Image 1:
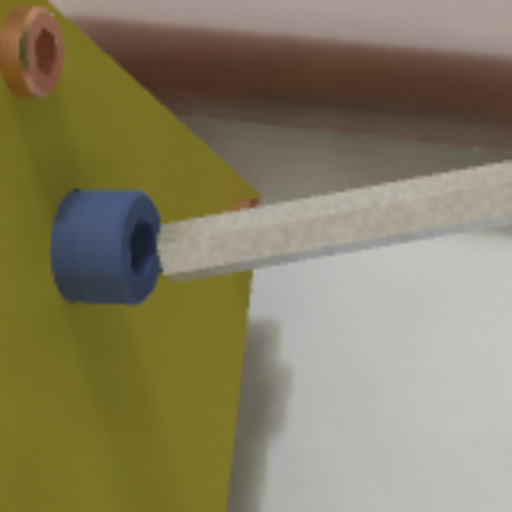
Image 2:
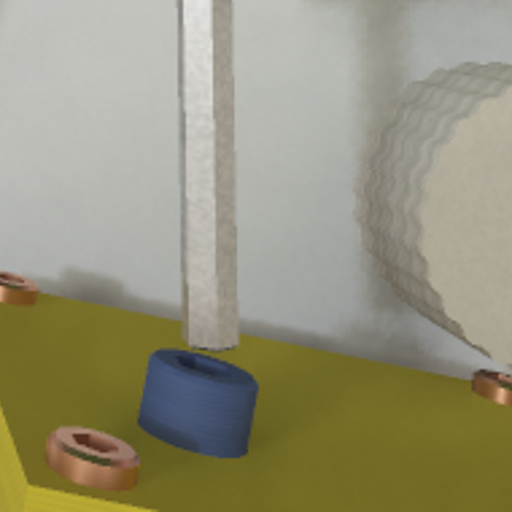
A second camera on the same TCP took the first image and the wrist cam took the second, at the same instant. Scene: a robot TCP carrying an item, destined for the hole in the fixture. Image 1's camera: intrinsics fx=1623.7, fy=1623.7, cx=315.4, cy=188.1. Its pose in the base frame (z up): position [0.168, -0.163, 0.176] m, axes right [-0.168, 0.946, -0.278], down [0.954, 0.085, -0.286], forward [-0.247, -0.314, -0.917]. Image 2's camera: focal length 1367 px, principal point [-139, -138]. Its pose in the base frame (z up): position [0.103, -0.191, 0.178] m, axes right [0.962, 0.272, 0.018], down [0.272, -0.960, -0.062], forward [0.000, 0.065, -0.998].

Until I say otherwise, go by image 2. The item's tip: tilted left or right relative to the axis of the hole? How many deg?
right, 11°
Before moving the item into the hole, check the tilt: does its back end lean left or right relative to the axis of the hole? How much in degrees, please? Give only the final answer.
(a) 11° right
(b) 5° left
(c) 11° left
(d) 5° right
c
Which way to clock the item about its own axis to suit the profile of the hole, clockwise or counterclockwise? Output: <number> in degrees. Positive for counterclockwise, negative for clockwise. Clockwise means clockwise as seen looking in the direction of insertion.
1
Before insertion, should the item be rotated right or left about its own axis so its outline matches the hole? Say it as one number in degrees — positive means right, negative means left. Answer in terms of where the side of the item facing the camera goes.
1
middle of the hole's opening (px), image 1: [142, 248]
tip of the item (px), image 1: [164, 254]
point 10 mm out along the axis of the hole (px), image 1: [259, 251]
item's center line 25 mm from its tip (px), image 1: [468, 200]
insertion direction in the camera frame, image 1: [-0.96, -0.02, 0.29]
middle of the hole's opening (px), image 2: [204, 366]
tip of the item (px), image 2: [210, 344]
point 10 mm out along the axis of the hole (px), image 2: [225, 249]
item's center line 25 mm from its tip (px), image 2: [205, 52]
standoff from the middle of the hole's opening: 1.7 mm
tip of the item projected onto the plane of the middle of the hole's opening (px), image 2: [206, 364]
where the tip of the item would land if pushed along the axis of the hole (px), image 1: [144, 254]
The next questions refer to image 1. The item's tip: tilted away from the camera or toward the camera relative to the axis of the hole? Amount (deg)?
toward, 3°
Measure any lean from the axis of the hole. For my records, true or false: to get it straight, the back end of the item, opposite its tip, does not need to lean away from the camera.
True
